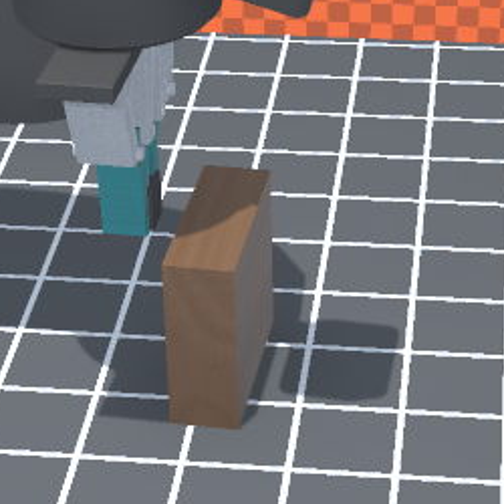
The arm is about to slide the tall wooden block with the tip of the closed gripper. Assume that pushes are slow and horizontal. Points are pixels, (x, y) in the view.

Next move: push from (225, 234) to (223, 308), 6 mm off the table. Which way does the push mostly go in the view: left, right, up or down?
down

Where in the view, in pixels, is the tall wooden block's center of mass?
(221, 295)

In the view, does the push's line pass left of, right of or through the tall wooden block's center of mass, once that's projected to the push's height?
Through it

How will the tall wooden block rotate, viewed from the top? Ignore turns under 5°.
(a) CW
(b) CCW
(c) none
c
